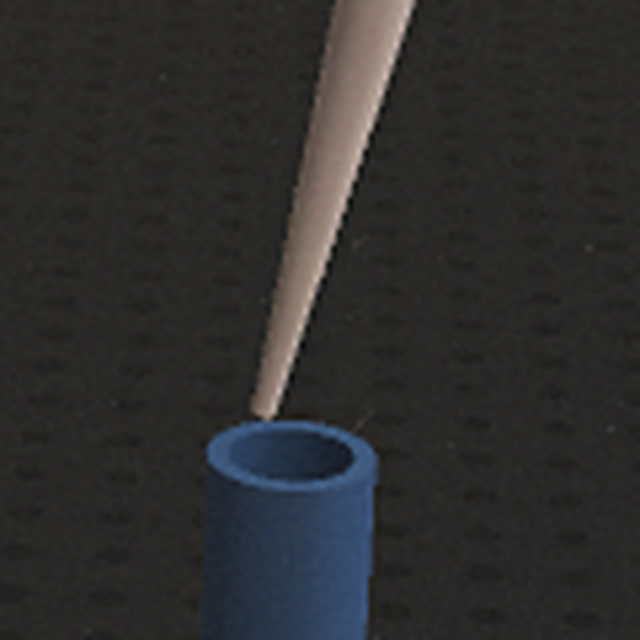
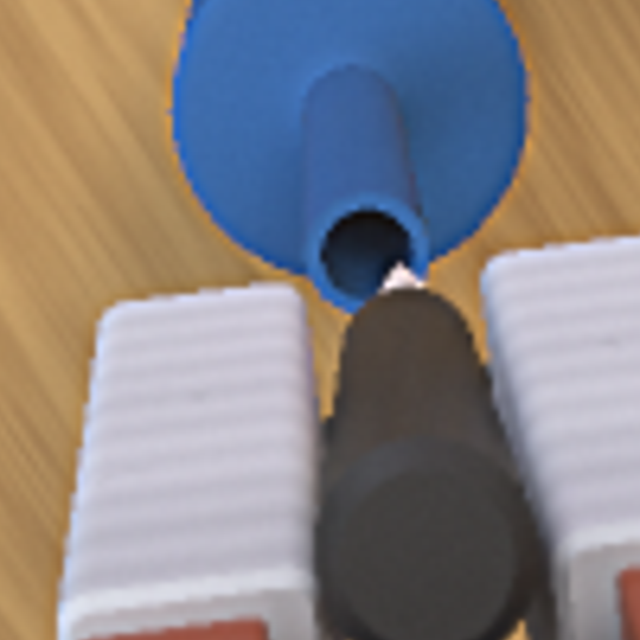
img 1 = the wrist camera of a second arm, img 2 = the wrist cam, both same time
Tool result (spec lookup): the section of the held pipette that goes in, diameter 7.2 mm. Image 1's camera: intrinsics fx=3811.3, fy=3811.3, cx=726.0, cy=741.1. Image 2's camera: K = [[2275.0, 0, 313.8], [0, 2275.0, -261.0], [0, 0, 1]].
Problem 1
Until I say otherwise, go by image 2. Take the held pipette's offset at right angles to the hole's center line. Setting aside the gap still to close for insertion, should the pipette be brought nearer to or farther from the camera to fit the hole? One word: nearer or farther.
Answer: nearer
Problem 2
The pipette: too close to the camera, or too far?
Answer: Too far
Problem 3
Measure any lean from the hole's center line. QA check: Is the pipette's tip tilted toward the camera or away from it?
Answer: The tip is tilted 12° away from the camera.
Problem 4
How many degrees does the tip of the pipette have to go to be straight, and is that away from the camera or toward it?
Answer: 12°, toward the camera
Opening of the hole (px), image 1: [291, 455]
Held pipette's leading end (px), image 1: [262, 412]
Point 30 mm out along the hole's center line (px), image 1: [312, 2]
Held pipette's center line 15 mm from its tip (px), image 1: [319, 201]
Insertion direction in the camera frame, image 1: [-0.10, 0.88, 0.47]
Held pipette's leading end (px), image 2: [401, 274]
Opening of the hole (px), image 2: [367, 254]
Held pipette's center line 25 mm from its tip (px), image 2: [403, 305]
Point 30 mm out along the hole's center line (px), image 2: [381, 372]
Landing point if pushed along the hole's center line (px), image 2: [398, 262]
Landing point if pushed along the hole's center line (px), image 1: [260, 466]
